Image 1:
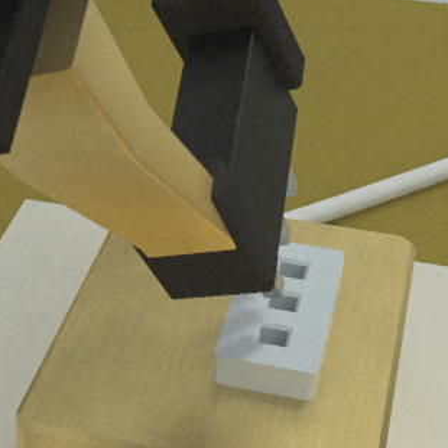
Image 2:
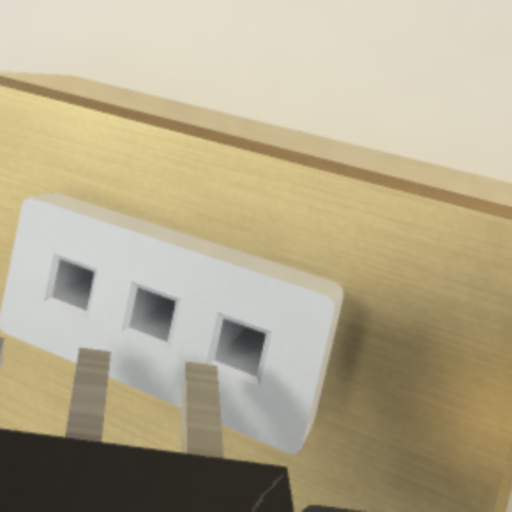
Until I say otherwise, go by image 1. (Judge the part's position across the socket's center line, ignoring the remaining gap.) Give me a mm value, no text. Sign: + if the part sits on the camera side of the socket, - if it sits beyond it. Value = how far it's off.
-0.8

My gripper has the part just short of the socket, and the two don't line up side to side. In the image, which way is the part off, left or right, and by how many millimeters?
Left, 1.7 mm

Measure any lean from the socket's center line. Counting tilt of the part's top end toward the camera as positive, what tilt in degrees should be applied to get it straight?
-24°

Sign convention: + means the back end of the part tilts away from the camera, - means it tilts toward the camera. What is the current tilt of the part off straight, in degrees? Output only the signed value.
-24

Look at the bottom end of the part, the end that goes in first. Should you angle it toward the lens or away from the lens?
toward

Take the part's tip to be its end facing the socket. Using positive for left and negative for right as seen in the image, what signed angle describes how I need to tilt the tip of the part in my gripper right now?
22°
